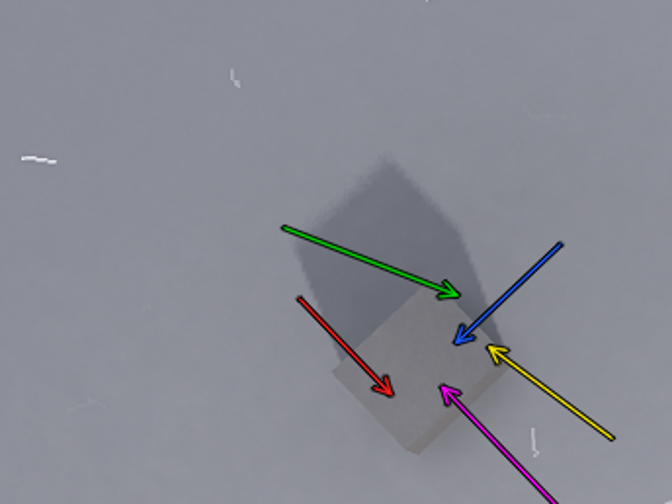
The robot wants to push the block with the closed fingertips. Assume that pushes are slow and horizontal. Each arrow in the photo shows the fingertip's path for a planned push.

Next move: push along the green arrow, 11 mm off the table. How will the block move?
It slides, and turns clockwise by about 30° (seen from above).
